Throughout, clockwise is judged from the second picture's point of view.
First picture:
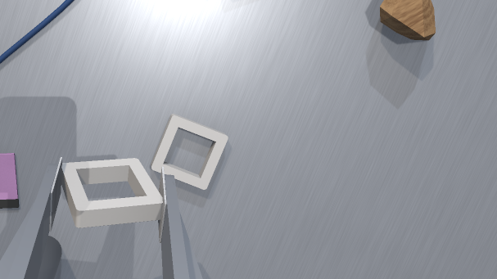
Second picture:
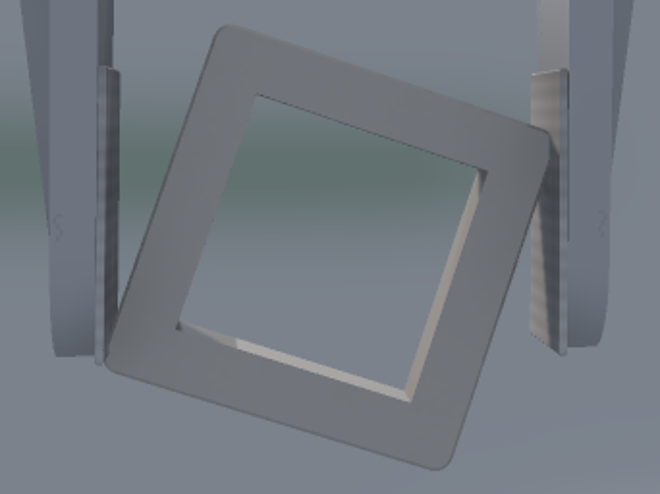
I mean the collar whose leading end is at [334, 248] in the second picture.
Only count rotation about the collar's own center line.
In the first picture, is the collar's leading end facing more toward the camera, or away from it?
away
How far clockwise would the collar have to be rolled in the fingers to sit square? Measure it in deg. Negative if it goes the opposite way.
-18.4
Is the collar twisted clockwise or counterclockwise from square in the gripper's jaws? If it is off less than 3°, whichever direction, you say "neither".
clockwise
